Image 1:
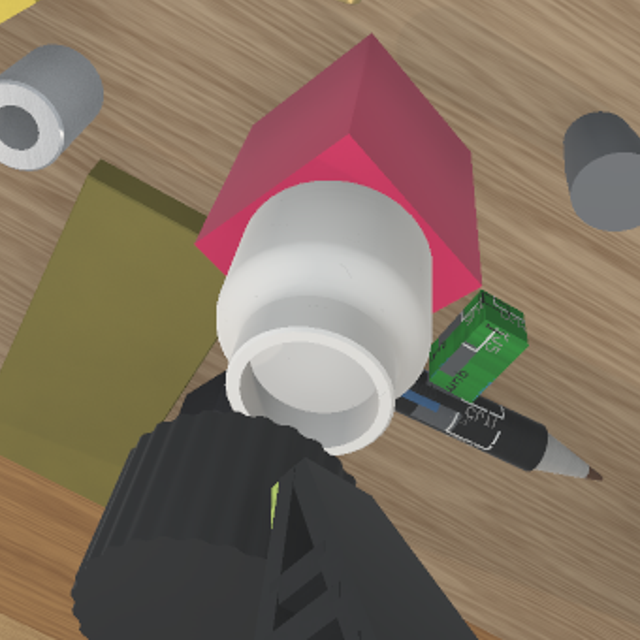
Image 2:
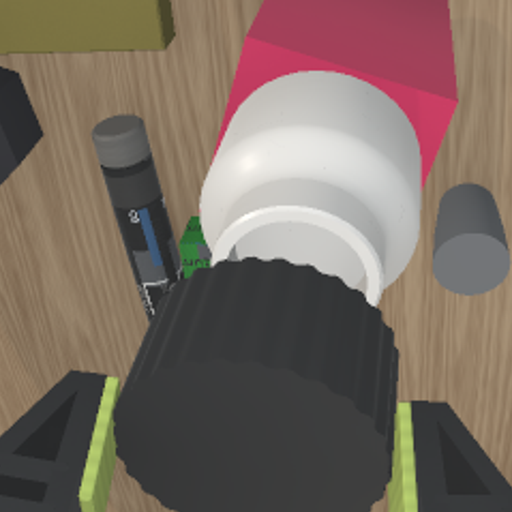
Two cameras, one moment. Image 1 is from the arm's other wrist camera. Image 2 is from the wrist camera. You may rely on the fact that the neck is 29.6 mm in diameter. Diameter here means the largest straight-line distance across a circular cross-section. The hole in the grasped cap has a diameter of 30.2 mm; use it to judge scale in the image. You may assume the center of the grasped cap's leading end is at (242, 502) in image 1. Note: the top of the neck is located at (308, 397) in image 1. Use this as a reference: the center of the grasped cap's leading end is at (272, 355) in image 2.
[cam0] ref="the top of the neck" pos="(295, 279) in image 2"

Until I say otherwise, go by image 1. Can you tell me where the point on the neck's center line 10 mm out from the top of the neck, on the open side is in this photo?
(299, 440)
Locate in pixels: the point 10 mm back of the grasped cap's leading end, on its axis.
(226, 564)
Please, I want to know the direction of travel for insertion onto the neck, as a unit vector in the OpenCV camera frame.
[0.19, -0.48, 0.86]
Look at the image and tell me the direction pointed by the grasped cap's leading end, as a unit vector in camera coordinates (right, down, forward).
[0.19, -0.48, 0.86]
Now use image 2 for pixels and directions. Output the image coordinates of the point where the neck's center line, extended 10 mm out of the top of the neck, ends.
(287, 317)
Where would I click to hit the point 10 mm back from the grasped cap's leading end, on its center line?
(261, 406)
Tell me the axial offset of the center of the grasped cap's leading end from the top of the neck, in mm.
27 mm
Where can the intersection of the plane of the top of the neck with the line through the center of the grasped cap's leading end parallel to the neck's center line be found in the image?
(297, 246)
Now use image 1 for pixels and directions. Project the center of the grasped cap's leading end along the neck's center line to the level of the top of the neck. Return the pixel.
(275, 374)
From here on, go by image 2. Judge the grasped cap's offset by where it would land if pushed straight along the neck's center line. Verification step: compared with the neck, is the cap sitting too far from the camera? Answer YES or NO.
NO
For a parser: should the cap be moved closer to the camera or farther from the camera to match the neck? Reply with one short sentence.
It should be moved farther from the camera.
